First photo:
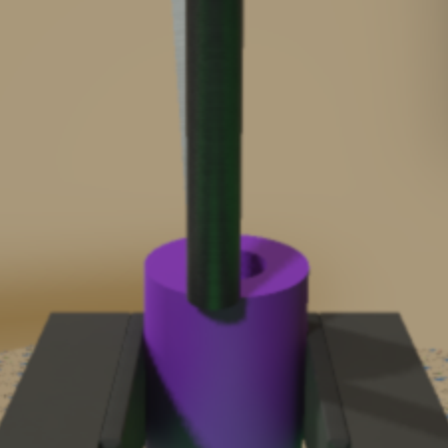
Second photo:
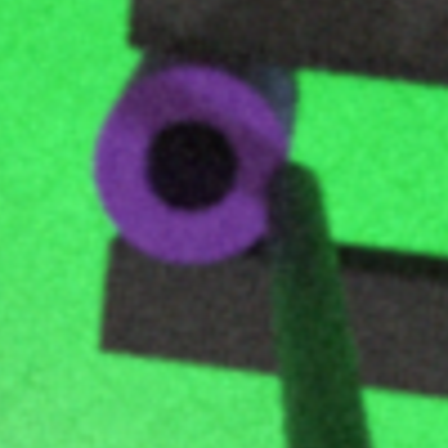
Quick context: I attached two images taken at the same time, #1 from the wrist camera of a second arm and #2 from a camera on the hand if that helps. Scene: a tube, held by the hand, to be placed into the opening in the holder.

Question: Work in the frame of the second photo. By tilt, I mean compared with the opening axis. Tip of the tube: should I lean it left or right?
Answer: Right.
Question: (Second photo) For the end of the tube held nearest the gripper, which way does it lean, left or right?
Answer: right
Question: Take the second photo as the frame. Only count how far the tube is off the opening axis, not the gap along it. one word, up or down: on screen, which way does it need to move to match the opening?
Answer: up
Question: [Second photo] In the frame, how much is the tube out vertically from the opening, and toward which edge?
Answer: 2.3 mm, toward the bottom edge
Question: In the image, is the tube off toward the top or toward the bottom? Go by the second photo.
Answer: Bottom
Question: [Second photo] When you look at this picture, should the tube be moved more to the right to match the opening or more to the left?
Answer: left
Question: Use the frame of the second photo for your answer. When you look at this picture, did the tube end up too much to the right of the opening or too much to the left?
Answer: right
